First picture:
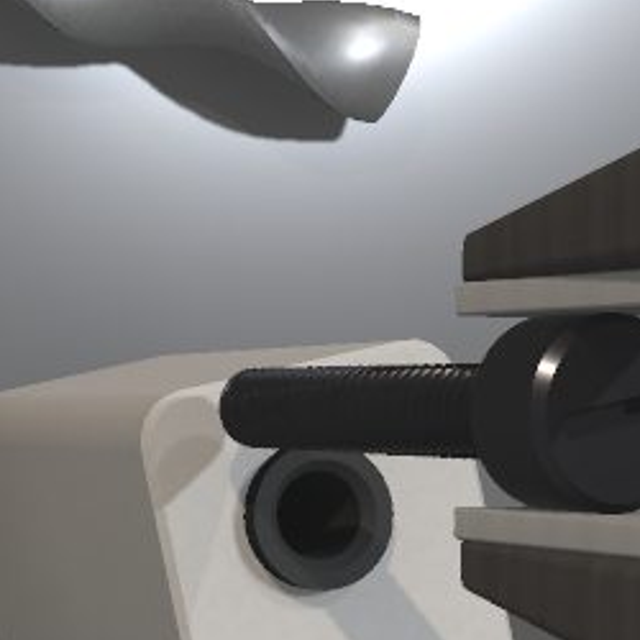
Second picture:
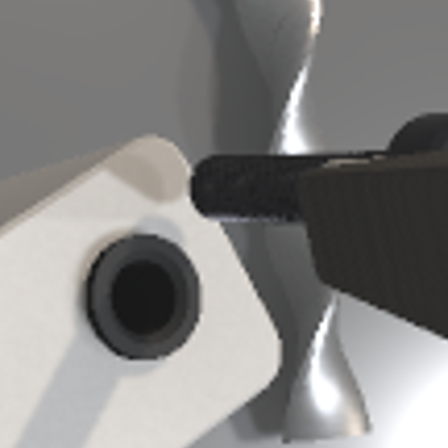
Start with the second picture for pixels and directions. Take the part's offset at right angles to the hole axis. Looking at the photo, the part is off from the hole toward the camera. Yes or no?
No
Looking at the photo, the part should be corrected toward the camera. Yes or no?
Yes
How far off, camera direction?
7 mm too far from the camera.
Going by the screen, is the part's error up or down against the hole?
The error is up on the screen.
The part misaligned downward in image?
No
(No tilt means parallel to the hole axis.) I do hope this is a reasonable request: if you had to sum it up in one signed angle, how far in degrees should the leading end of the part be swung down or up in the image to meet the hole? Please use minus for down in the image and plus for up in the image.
-7°
